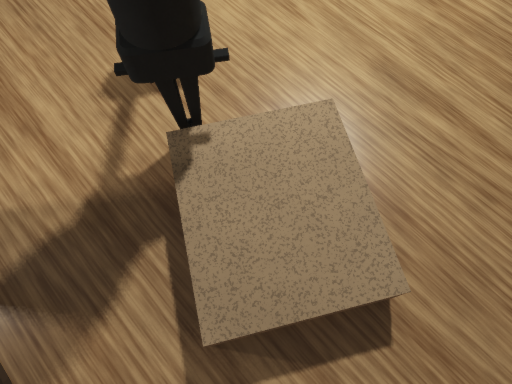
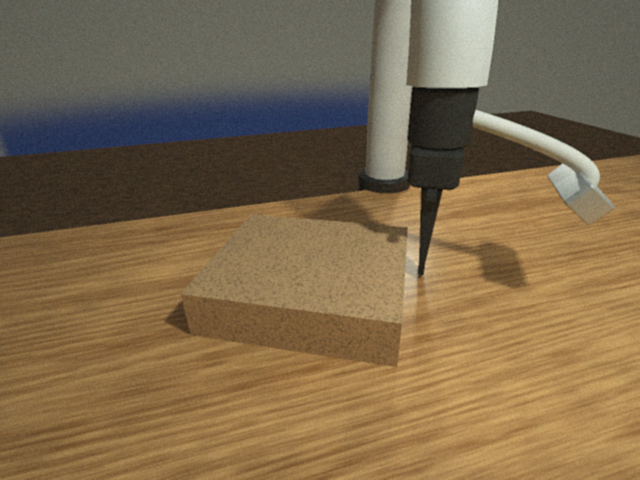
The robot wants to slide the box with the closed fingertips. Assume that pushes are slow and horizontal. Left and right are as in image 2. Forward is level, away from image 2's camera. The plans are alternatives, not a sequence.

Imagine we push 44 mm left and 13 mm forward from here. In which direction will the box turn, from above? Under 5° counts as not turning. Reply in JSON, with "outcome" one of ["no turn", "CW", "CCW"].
{"outcome": "CCW"}

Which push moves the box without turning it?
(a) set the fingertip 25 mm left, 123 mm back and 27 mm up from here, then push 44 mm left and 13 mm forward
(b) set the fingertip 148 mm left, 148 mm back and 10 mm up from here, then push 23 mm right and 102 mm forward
(b)

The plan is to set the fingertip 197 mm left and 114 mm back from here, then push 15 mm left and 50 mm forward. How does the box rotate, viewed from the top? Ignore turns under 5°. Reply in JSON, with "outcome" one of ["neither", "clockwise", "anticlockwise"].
{"outcome": "clockwise"}

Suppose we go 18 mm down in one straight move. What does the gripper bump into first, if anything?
The table

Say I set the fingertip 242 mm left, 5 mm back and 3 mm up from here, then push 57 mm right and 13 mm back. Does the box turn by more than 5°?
No

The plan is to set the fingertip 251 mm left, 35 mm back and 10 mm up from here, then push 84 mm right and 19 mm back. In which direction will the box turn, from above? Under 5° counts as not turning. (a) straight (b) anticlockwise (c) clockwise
b
